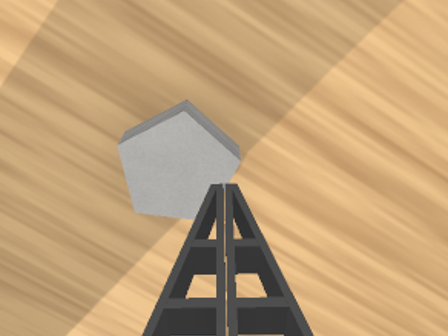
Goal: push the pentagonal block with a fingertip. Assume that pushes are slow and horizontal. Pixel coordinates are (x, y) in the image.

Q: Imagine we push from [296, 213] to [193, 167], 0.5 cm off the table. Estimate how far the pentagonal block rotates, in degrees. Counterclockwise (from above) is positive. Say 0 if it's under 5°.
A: 0
